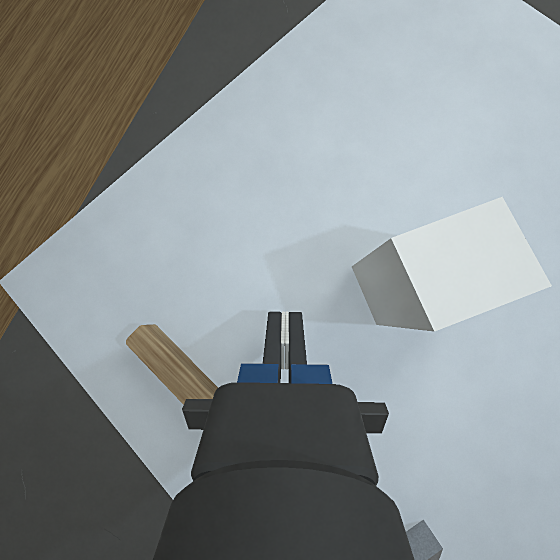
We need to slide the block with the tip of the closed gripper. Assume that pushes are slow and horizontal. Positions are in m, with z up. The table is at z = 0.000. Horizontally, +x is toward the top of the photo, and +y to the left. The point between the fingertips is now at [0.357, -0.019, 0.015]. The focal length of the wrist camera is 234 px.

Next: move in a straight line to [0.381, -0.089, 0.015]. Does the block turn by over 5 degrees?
No

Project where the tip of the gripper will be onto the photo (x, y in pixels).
[381, 290]

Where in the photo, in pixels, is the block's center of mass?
[426, 273]

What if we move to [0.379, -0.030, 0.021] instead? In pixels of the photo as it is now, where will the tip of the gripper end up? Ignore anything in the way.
[300, 294]

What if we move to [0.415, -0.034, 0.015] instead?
[305, 246]
